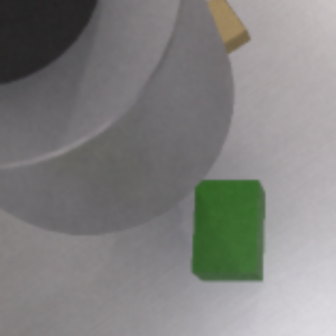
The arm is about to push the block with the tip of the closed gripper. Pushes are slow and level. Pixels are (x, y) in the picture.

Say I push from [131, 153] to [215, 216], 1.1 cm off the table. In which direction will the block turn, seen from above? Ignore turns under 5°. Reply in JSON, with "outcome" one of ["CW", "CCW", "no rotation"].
{"outcome": "CW"}
